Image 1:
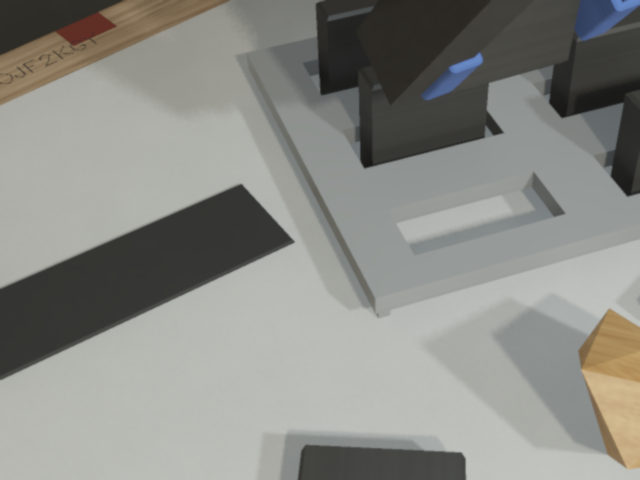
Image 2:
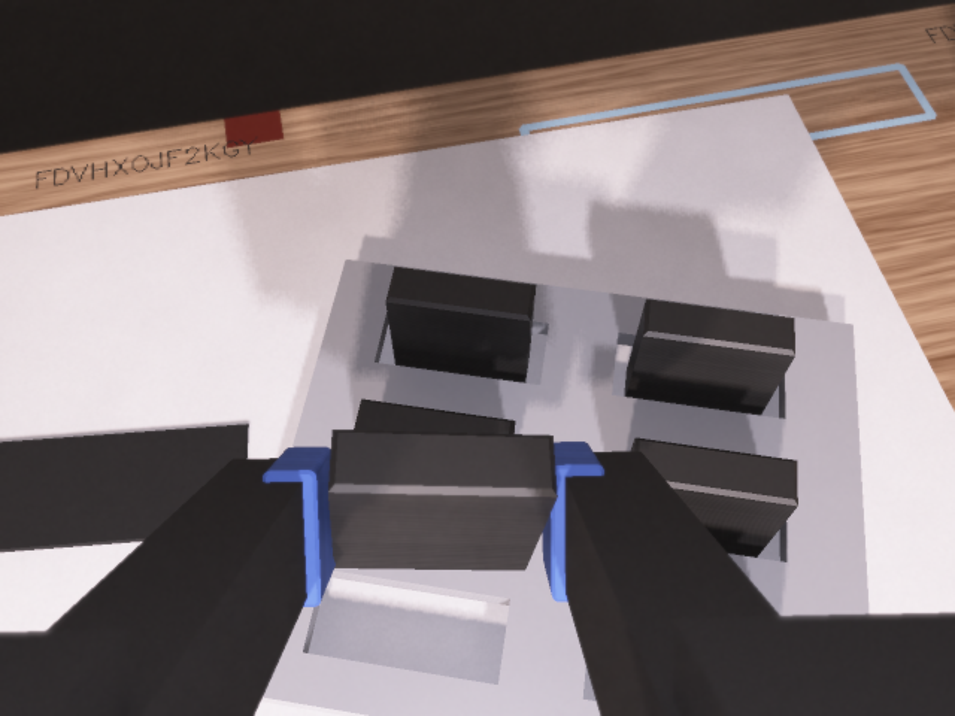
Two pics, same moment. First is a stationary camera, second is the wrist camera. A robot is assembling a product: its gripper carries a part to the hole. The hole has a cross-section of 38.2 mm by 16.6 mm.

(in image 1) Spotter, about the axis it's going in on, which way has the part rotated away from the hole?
Counterclockwise

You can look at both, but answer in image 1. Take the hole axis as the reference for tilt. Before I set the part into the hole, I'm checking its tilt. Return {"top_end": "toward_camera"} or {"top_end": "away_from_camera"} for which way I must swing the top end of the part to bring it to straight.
{"top_end": "toward_camera"}

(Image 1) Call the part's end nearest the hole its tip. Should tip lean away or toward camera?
away

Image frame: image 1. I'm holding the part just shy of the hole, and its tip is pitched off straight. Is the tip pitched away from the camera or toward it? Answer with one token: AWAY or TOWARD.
TOWARD

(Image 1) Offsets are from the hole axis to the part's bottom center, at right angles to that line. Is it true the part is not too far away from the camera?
No

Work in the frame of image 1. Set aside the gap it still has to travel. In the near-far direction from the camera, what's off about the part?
It's too far from the camera.

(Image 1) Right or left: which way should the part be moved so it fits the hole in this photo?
left

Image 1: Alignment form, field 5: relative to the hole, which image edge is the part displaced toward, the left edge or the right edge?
Right edge

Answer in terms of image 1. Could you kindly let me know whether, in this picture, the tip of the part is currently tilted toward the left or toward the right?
The tip is tilted toward the left.

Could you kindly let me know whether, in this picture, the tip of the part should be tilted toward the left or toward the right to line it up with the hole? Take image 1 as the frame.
The tip should be tilted toward the right.

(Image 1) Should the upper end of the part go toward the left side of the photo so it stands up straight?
Yes
